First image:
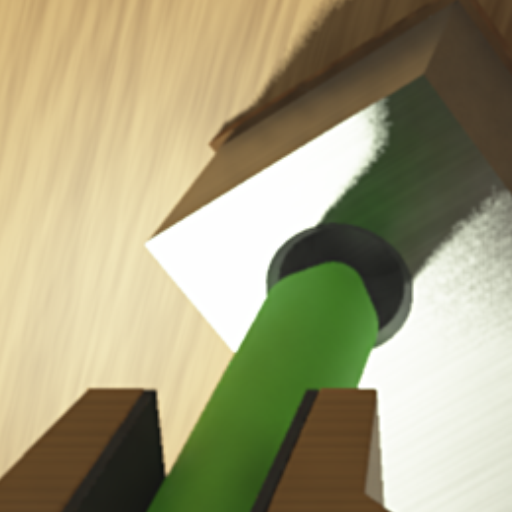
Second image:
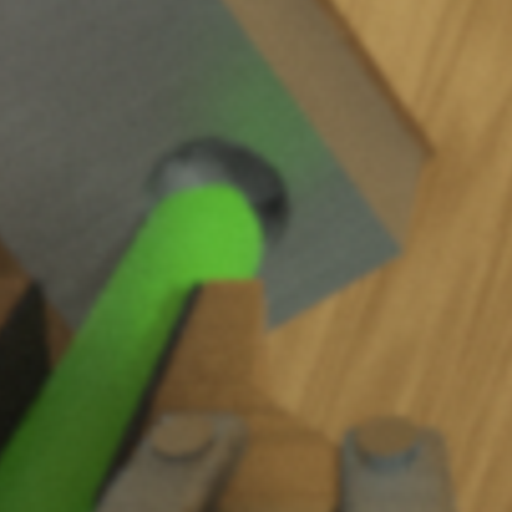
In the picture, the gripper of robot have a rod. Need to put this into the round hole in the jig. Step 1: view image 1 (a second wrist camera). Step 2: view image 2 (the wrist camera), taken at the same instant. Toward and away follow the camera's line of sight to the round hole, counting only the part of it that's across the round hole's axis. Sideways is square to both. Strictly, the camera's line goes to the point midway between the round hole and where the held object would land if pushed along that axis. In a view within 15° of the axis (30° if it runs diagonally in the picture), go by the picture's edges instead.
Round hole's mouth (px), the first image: (339, 290)
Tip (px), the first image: (335, 287)
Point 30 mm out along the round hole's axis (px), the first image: (273, 440)
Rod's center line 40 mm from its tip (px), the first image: (236, 504)
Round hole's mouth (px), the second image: (216, 206)
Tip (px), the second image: (219, 210)
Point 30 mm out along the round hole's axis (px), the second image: (146, 340)
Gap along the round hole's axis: 0.2 mm
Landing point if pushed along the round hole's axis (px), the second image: (219, 210)
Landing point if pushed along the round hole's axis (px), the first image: (335, 286)
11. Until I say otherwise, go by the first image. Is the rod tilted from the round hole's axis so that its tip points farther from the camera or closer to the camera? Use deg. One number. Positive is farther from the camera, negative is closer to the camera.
0
